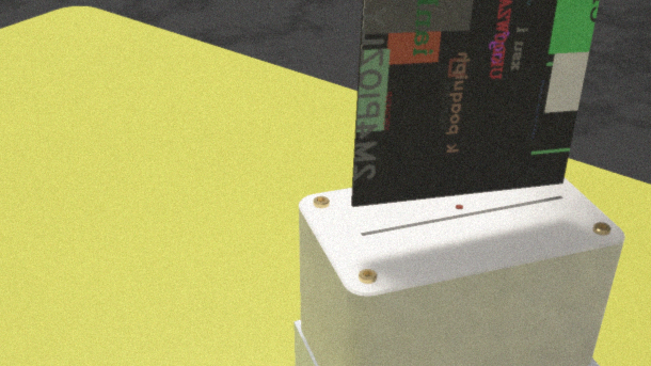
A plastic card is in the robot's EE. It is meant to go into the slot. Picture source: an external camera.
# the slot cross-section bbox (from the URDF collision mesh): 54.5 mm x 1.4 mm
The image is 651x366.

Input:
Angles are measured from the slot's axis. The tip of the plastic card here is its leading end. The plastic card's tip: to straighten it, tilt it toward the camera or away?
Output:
Away, by 7°.
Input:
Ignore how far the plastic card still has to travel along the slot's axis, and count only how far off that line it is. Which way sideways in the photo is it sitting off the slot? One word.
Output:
left
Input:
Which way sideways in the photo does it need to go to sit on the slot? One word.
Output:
right
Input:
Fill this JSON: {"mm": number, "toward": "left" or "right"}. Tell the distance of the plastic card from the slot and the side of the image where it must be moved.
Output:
{"mm": 1.5, "toward": "right"}
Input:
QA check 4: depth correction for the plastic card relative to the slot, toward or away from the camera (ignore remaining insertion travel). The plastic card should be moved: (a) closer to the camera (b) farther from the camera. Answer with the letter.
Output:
b
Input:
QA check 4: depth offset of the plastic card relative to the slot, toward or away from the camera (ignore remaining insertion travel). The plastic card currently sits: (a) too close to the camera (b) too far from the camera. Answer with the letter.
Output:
a
